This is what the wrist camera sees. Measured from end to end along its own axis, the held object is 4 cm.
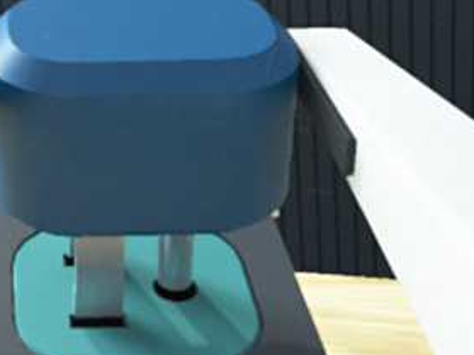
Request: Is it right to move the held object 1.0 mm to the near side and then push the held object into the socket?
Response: Yes. It's already straight, so go ahead.
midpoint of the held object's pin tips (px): (131, 282)
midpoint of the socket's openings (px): (131, 288)
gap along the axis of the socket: 0.2 mm
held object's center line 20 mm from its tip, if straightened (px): (135, 158)
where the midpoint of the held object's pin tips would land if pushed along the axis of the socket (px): (131, 283)
